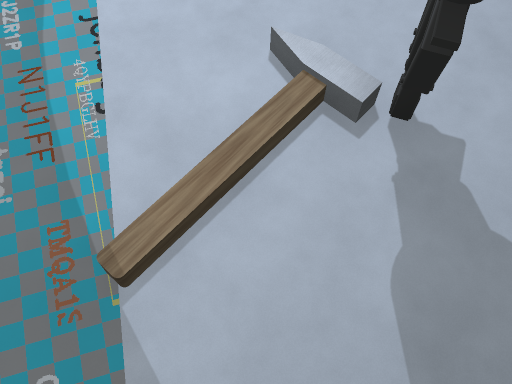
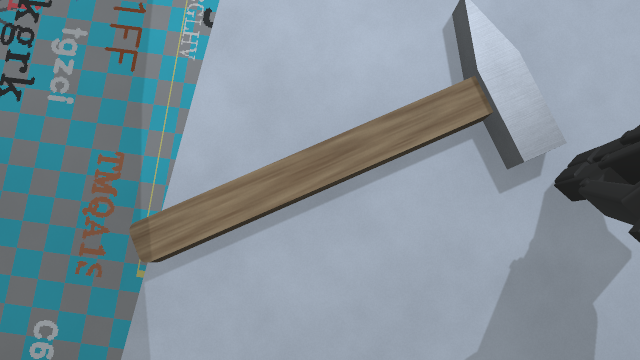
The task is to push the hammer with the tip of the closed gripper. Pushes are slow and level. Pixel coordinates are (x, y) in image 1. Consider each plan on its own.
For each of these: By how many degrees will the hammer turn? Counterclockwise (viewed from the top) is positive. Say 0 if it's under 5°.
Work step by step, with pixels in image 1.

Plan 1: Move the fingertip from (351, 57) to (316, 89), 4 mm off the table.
Center of mass: (315, 86)
Looking along the push, its line passes 1 mm right of the center of mass.
That leaves almost no lever to turn it.
Answer: 0

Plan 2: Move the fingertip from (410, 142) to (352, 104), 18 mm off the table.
Center of mass: (315, 86)
The line of the push goes through the center of mass.
That leaves almost no lever to turn it.
Answer: 0

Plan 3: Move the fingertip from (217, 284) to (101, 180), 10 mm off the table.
Center of mass: (315, 86)
Looking along the push, its line passes 159 mm left of the center of mass.
Pushing on the left turns it clockwise.
Answer: -25
